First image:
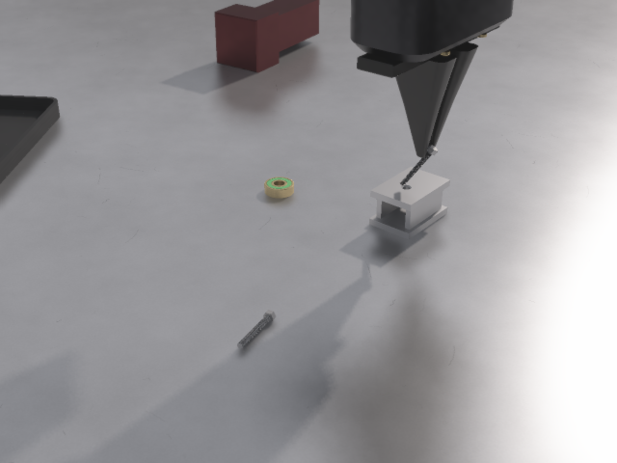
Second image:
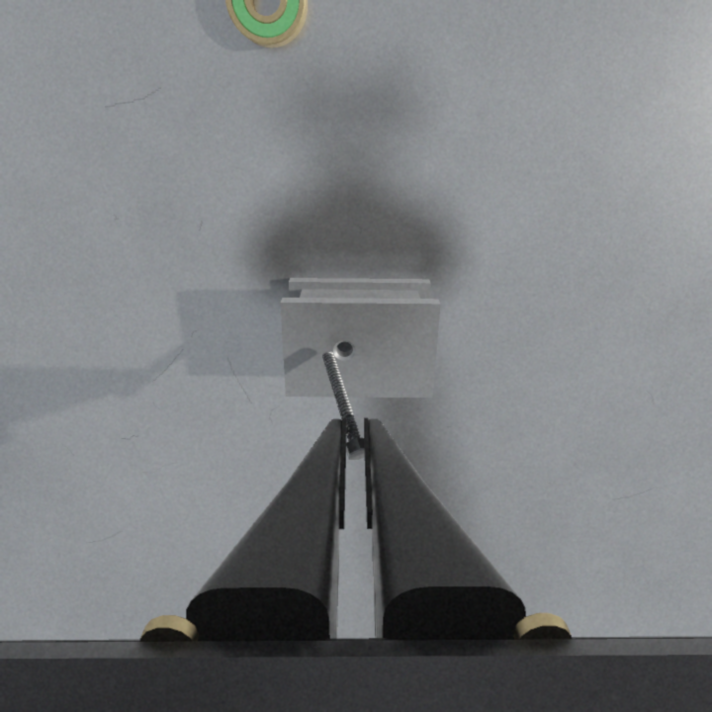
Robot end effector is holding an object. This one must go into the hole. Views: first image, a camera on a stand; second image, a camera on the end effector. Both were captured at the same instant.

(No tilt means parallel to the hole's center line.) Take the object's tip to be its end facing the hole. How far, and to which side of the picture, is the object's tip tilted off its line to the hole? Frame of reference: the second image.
19° to the left
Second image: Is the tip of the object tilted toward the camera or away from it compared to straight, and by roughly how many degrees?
Toward the camera, 30°
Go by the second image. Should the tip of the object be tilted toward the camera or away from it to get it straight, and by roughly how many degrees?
Away from the camera, 30°
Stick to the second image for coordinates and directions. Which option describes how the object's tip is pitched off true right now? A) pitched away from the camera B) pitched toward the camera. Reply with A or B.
B
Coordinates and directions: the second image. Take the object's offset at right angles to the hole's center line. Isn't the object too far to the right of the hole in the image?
No
